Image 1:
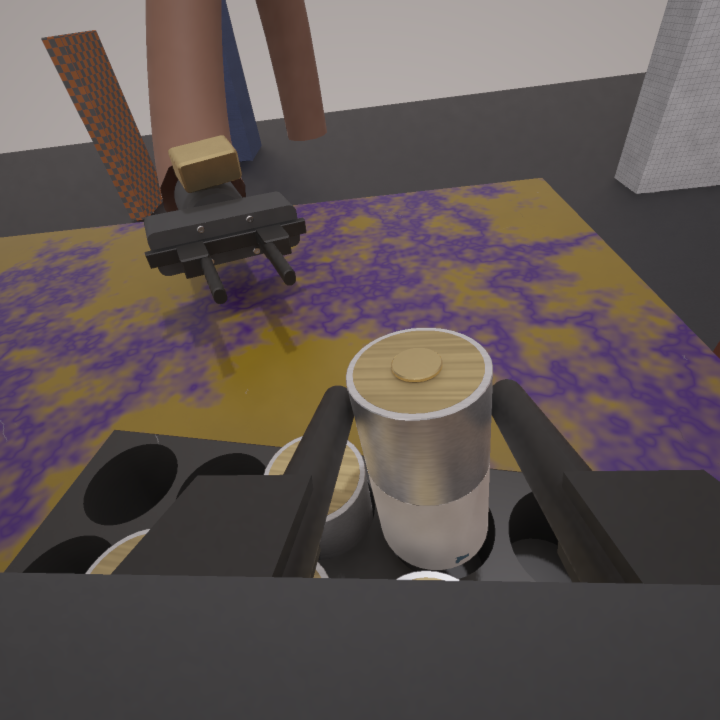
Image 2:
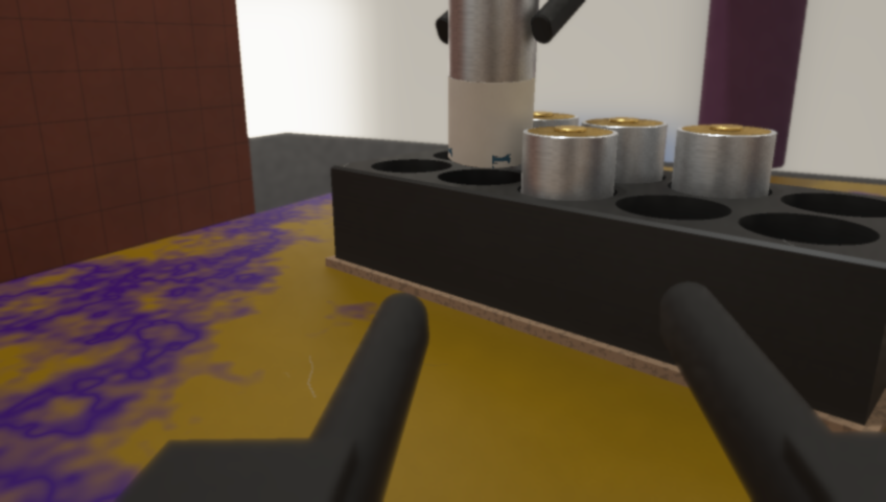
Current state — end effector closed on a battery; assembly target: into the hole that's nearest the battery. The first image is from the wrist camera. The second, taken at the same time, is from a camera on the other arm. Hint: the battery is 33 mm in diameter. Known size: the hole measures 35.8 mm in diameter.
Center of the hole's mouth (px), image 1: (439, 522)
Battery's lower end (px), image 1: (433, 517)
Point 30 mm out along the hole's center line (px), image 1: (441, 472)
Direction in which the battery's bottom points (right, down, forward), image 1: [0.17, 0.79, 0.59]
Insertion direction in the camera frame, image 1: [0.11, 0.73, 0.67]
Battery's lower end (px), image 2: (489, 156)
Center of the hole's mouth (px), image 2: (481, 176)
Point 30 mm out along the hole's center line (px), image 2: (482, 100)
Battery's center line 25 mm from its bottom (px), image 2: (491, 93)
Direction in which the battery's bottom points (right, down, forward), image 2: [0.00, 0.92, 0.40]
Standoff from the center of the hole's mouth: 0.78 cm
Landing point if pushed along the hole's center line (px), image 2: (489, 176)
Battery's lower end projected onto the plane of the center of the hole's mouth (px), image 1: (432, 528)
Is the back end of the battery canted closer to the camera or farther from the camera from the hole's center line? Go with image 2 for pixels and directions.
Closer
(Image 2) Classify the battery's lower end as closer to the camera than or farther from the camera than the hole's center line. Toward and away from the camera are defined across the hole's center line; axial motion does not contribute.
Farther
